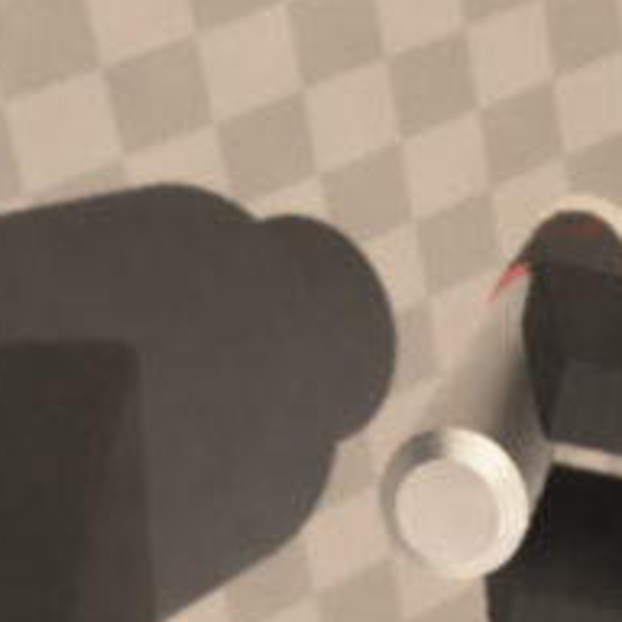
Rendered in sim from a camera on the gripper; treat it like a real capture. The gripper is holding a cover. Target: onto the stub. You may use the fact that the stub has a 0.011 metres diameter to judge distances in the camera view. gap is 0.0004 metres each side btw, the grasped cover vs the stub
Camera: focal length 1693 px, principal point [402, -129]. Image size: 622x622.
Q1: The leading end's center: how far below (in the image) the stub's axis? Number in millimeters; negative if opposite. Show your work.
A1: Leading end at [303, 328], stub at [447, 512]
Gap along the axis ≈ 2.9 mm
Pushed straight on, it lands at [314, 317]
Its miss has a component of 184.2 px toward the top of the picture
Scale that way ≈ 13.77 px/mm
Offset = 184.2 / 13.77 = 13.4 mm
Answer: -13.4
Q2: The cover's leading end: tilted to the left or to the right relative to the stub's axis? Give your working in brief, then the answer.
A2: Leading end at [303, 328]
10 mm back along its center line: [213, 363]
If it were straight, that would be at [260, 370]
The difference has a component of 49.6 px to the left
At about 14.49 px/mm, that's 49.6 / 14.49 = 3.4 mm
Its back end leans asin(3.4 / 10) = 20° that way, so its leading end points to the right
Answer: Right
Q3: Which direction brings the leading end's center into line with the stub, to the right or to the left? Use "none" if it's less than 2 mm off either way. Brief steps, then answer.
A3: Leading end at [303, 328], stub at [447, 512]
Gap along the axis ≈ 2.9 mm
Pushed straight on, it lands at [314, 317]
Its miss has a component of 134.3 px to the left
Scale that way ≈ 13.47 px/mm
Offset = 134.3 / 13.47 = 10.0 mm
Answer: Right
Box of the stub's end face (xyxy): [396, 459, 499, 564]
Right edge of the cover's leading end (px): [399, 346]
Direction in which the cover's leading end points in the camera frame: [0.54, 0.00, 0.84]
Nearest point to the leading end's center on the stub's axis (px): [439, 527]
